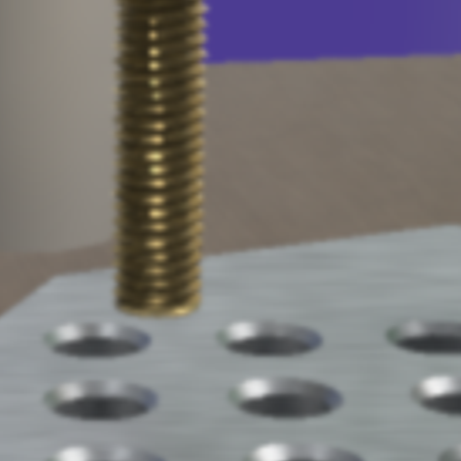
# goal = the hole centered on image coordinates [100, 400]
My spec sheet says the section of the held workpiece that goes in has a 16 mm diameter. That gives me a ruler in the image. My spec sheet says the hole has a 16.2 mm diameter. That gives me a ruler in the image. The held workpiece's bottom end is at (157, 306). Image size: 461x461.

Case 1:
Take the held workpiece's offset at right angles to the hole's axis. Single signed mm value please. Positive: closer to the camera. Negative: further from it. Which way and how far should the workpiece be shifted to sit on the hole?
14.0
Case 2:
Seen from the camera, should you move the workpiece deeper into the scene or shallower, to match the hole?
Shallower
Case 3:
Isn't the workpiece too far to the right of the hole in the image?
Yes
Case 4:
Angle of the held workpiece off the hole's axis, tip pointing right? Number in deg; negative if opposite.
0
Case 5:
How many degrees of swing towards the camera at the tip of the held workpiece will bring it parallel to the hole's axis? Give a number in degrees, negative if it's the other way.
0
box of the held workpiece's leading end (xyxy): [115, 293, 198, 318]
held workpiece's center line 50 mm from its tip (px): (159, 23)
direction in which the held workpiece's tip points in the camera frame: [-0.02, 0.95, 0.31]
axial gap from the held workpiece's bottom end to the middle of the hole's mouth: 12.4 mm
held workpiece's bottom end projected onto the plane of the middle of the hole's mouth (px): (156, 372)
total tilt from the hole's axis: 0°
